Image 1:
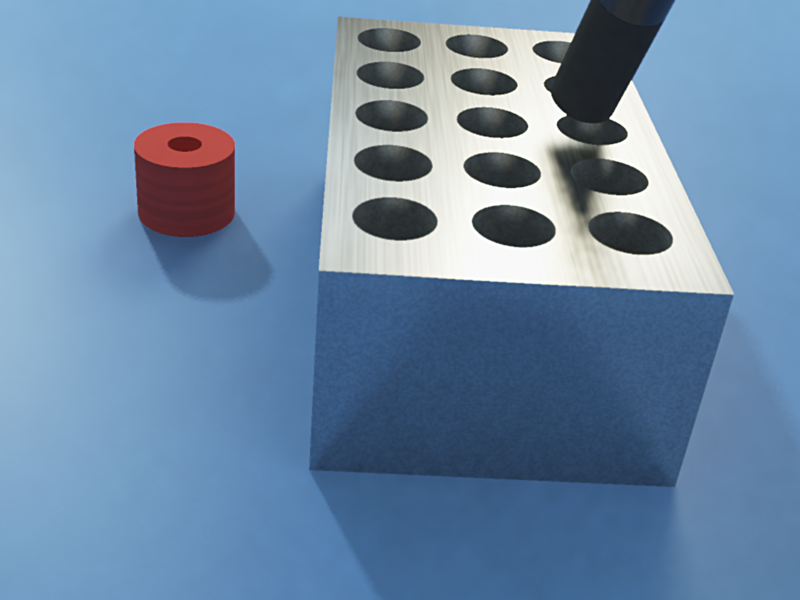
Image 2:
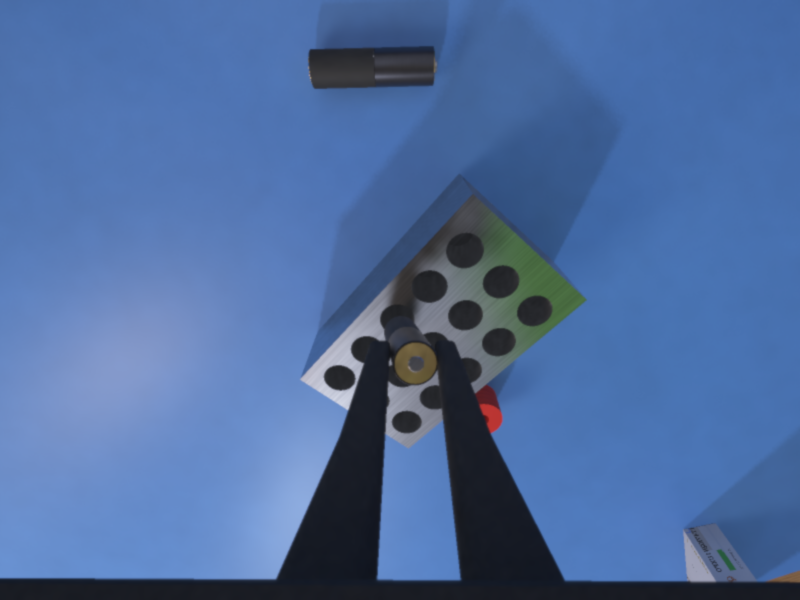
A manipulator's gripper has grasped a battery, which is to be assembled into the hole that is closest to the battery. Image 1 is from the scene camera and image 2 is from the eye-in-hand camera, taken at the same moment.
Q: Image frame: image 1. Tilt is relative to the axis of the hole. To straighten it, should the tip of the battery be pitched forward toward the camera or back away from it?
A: The tip should be pitched forward toward the camera.
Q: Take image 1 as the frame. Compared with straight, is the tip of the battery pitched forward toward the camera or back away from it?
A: The tip is pitched back away from the camera.
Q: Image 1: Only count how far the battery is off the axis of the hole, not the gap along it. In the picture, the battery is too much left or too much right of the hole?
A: Too much left
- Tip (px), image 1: (582, 99)
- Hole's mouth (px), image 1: (592, 129)
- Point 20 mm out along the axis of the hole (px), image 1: (610, 37)
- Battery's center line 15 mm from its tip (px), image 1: (609, 44)
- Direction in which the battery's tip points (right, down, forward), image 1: [-0.23, 0.57, 0.79]
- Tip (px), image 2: (400, 332)
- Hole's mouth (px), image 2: (397, 319)
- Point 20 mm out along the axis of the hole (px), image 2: (396, 344)
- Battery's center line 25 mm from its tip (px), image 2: (406, 345)
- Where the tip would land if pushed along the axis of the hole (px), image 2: (400, 325)
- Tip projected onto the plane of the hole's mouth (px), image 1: (577, 125)
